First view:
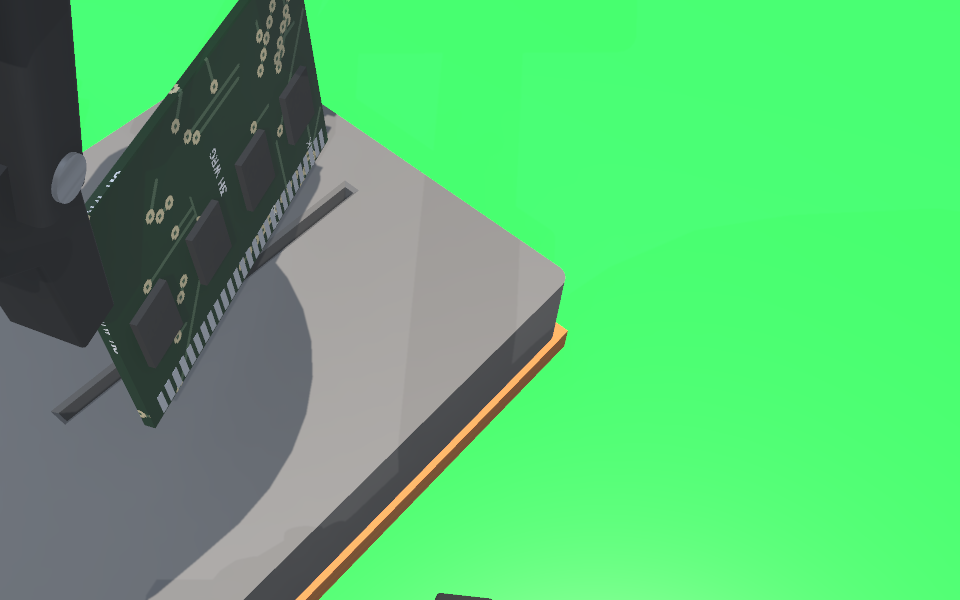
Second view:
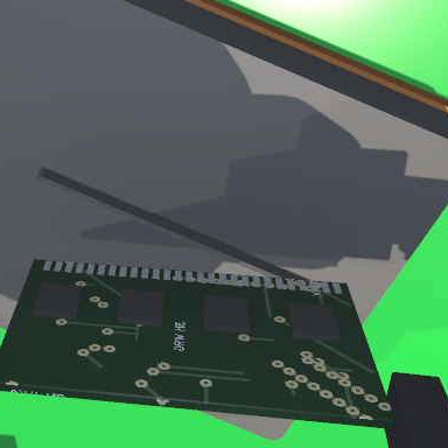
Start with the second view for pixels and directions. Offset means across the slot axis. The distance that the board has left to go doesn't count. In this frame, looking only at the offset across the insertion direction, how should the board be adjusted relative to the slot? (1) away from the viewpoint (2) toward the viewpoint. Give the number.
2

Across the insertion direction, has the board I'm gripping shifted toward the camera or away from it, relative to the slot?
It has shifted away from the camera.

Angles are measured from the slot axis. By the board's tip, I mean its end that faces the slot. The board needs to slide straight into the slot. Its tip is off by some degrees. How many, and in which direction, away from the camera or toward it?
5 degrees, away from the camera.

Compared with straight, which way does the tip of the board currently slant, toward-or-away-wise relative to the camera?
Away from the camera

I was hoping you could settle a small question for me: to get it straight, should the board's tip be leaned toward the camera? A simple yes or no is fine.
Yes

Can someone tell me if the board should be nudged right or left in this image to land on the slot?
It should be nudged left.

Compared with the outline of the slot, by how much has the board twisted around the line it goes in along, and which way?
Anticlockwise, 21°.

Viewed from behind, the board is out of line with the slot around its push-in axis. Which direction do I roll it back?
Clockwise
